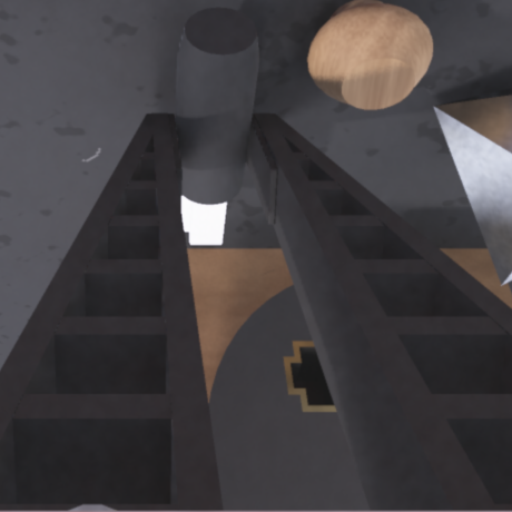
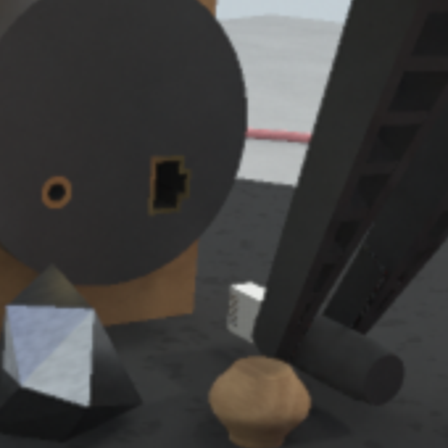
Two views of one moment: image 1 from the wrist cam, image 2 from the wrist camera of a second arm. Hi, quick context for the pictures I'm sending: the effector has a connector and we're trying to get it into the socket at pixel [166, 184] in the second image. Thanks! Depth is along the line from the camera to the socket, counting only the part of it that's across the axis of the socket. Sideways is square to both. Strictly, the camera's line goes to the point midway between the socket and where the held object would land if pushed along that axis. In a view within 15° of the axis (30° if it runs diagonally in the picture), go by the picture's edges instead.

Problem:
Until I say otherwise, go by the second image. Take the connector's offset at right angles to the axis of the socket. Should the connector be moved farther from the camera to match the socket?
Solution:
No

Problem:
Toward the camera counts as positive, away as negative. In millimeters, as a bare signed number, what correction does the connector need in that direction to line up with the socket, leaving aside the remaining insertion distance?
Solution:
33

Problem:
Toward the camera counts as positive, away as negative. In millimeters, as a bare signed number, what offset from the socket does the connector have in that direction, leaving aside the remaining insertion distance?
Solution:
-33

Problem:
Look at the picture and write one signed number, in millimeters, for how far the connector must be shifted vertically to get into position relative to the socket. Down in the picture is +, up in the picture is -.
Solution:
-19 mm
